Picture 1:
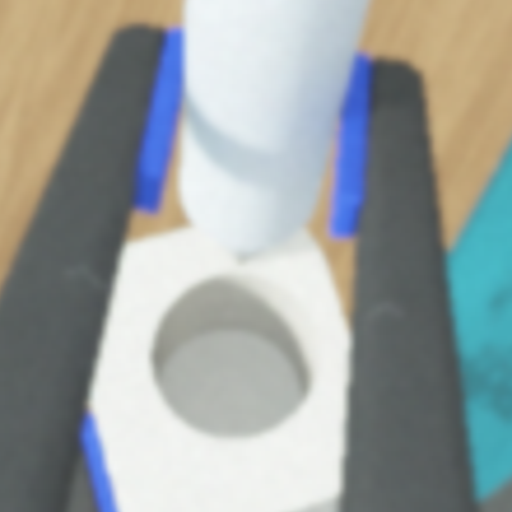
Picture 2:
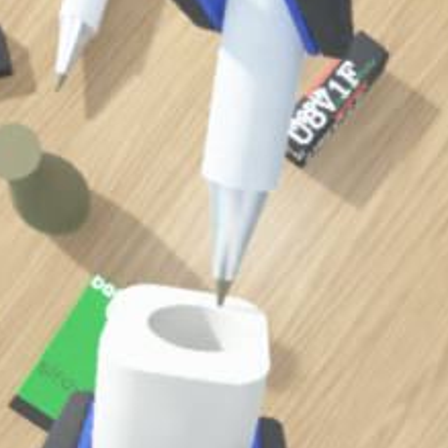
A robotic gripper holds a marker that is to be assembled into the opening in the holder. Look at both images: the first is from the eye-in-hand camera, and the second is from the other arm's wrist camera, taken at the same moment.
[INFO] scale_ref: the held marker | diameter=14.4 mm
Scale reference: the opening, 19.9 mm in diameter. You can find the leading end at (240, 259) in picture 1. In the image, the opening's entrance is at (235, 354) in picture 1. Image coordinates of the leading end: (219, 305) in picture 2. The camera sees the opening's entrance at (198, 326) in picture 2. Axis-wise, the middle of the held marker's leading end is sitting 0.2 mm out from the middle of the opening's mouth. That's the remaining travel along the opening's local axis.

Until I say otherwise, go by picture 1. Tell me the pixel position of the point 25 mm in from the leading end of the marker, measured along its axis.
(250, 188)
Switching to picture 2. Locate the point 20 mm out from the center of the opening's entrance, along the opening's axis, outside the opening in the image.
(214, 226)
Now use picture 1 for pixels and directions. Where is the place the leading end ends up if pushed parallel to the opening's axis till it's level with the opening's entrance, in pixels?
(240, 260)
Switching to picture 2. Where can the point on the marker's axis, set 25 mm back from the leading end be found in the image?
(239, 184)
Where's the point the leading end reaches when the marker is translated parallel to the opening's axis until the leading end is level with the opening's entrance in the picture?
(219, 306)
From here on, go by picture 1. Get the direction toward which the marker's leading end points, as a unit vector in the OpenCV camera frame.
[-0.14, 0.45, 0.88]
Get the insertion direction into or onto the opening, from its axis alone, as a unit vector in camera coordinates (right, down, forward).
[-0.14, 0.45, 0.88]
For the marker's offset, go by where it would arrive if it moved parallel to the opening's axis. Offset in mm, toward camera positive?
-11 mm
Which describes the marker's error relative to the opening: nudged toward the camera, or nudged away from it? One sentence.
It's nudged away from the camera.
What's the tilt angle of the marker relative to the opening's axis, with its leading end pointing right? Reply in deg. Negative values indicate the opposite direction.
0
